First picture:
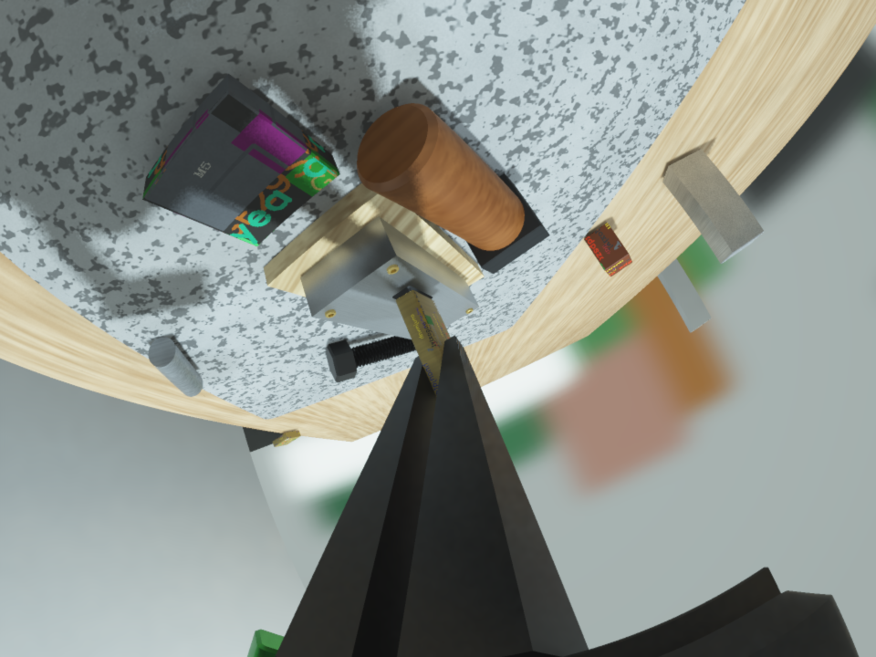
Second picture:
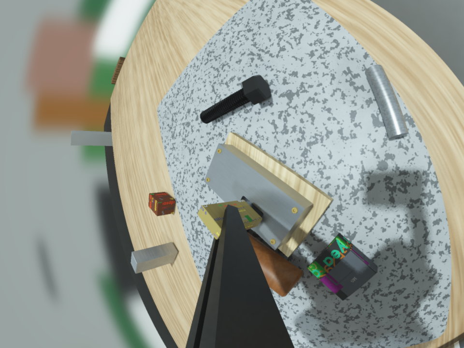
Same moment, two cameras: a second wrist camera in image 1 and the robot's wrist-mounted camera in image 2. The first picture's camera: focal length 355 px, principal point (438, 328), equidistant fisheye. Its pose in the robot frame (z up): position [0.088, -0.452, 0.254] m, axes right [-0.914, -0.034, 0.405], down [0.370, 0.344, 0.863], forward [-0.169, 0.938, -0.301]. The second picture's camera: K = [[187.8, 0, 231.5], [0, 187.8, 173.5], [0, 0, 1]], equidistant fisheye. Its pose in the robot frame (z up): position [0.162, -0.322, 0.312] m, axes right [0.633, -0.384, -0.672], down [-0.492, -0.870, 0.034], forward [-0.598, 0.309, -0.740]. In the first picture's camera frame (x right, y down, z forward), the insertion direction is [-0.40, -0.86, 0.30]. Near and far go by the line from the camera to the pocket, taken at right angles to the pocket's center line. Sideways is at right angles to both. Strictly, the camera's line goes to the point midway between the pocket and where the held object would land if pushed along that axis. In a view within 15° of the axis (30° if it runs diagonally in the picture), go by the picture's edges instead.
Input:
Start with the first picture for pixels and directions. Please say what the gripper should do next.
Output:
Tilt the held workpiece's rear end 3° closer to the camera, pivoting on its tip. Roll it 2° counterclockwise, as seen from its rear end. Move the held workpiece 3.1 mm farther from the camera. Then guide it straight in.
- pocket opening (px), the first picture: (413, 297)
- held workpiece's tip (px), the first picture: (415, 300)
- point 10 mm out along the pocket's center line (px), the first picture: (422, 316)
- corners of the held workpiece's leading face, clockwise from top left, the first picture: (394, 300), (412, 289), (434, 300), (417, 309)
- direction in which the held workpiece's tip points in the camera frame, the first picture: [-0.40, -0.88, 0.26]
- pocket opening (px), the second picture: (250, 208)
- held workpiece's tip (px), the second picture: (250, 212)
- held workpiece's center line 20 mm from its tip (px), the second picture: (233, 216)
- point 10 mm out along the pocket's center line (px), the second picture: (243, 210)
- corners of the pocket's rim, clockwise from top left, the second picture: (243, 195), (264, 213), (258, 222), (238, 204)
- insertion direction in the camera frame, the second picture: [0.67, -0.03, 0.74]
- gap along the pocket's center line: 3.0 mm
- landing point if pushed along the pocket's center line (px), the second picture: (252, 212)
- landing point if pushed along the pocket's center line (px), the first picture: (412, 294)
